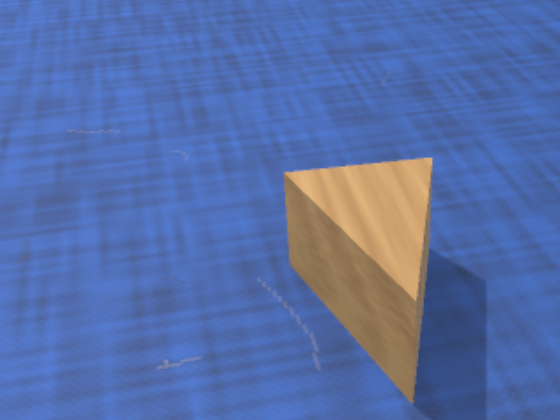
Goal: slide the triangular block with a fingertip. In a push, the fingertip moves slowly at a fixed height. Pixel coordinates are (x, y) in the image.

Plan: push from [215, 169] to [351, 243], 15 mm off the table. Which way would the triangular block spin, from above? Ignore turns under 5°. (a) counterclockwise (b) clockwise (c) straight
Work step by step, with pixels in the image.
In the image, it goes mostly right.
The center of mass is at [375, 252]. Projected to the push's height, it's at [375, 238].
The push's line passes below the center of mass.
Pushing right, below the center of mass, turns it counterclockwise.
Answer: a
